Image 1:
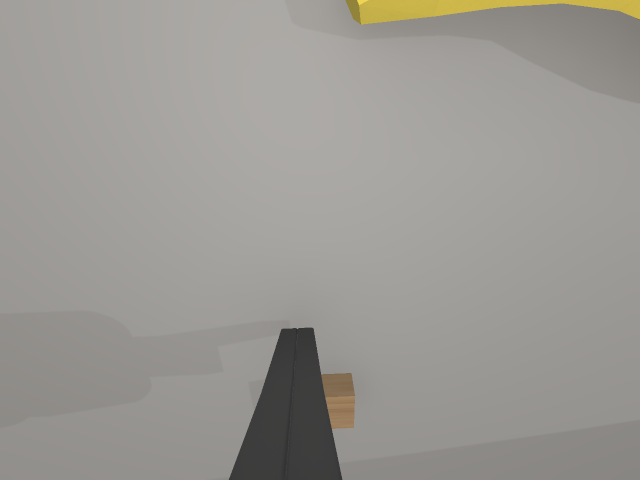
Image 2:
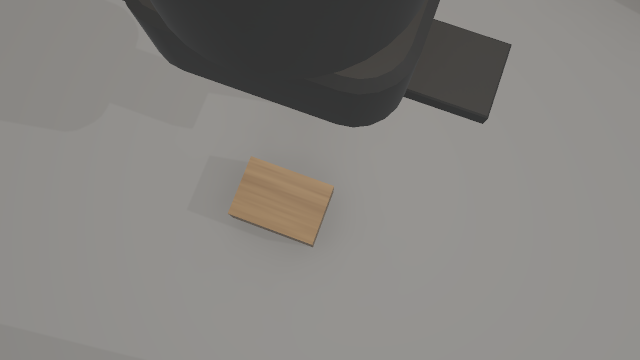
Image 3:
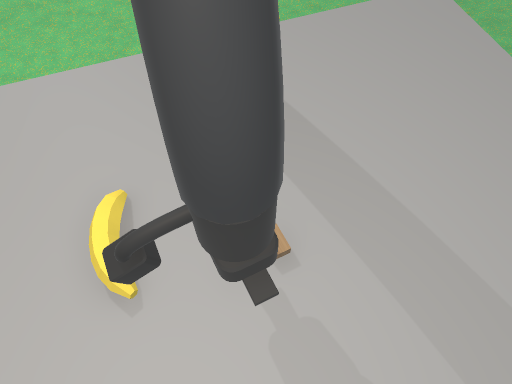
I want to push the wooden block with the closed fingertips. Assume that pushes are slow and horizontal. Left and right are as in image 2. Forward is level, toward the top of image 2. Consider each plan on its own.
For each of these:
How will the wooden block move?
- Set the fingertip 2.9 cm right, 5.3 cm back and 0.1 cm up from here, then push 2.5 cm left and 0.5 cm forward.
It slides along with almost no turn.
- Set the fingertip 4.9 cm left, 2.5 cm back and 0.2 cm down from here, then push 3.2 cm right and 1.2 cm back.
It slides, and turns clockwise by about 5° (seen from above).
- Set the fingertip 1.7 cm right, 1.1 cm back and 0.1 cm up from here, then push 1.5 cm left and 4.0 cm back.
It slides, and turns clockwise by about 30° (seen from above).
